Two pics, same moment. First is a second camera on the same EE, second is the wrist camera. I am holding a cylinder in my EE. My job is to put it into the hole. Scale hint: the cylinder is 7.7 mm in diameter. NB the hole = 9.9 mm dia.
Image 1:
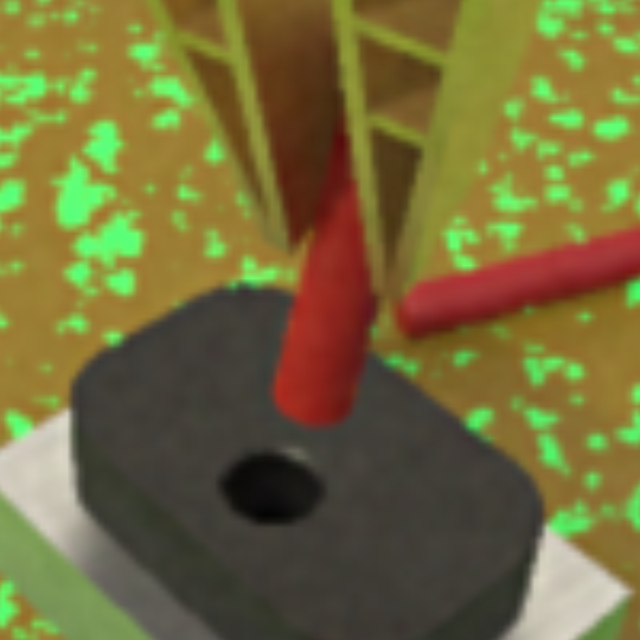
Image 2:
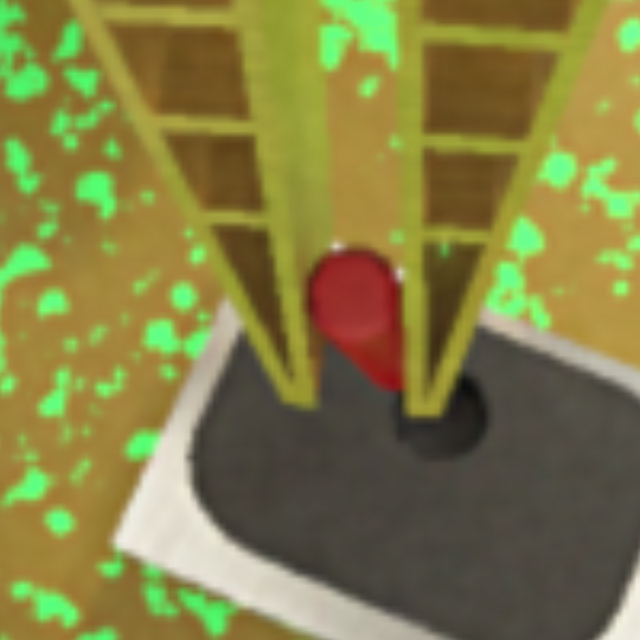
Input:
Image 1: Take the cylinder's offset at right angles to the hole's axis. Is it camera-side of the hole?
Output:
Yes.
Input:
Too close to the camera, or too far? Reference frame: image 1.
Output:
Too close.
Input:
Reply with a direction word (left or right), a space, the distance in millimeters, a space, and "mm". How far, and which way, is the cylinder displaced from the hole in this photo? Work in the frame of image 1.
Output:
right 3.3 mm
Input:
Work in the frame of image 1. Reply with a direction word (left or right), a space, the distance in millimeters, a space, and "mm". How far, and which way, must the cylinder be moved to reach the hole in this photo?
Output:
left 3.3 mm
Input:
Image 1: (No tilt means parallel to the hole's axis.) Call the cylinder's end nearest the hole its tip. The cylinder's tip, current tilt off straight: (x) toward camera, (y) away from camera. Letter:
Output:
x
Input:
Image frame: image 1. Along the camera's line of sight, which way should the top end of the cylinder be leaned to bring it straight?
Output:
Toward the camera
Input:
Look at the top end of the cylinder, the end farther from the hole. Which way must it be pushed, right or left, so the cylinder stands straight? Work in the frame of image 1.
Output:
Left
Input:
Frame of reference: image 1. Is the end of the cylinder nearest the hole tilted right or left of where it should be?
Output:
left
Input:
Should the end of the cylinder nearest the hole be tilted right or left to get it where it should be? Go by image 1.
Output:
right
